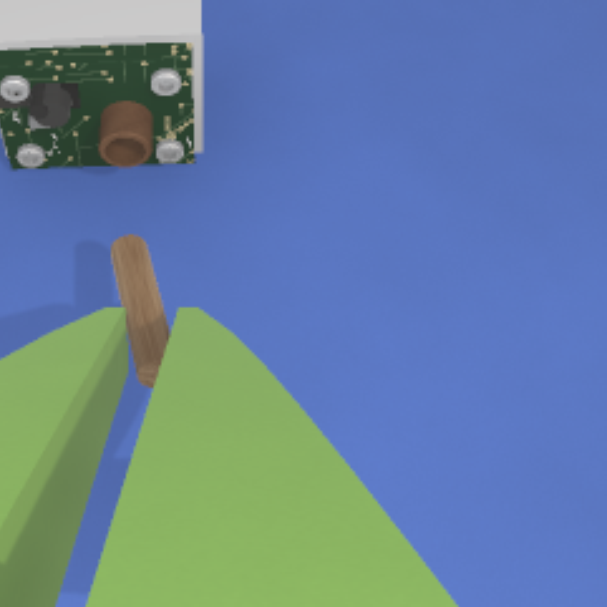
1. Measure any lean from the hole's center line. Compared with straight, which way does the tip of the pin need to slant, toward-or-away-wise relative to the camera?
Toward the camera
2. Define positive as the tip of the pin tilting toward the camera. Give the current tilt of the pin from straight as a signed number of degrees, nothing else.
-16
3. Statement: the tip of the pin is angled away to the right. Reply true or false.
false
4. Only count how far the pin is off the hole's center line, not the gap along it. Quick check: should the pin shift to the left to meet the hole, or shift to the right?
It should shift to the left.
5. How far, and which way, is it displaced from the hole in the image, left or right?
1.4 mm right
